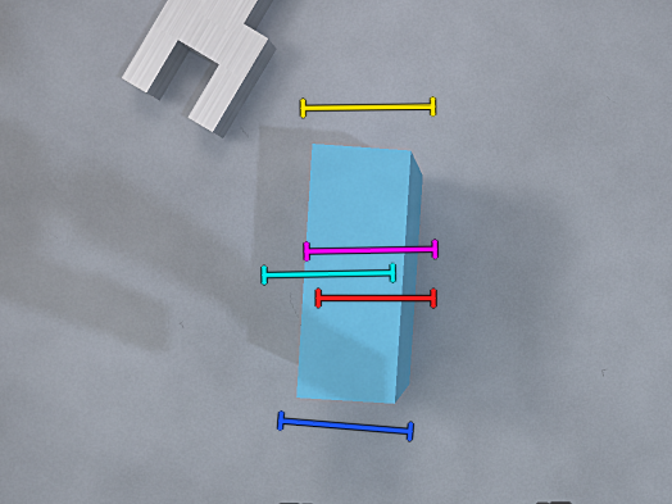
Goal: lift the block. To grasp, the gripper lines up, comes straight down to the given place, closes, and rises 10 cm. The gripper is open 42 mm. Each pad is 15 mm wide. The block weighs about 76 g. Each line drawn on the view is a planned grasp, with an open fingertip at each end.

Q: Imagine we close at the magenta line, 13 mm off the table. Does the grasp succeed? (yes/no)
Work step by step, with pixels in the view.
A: Open fingertips: (306, 251) and (435, 249)
Way in: clear.
The fingers overlap it by 27 mm from their tips.
Width at the pads: 29 mm
Once gripped, the pads press on it head-on.
Weight: about 76 g
Center of mass: (365, 275), 9 mm horizontally from the middle of where it's gripped
The pads can hold that.
Answer: yes
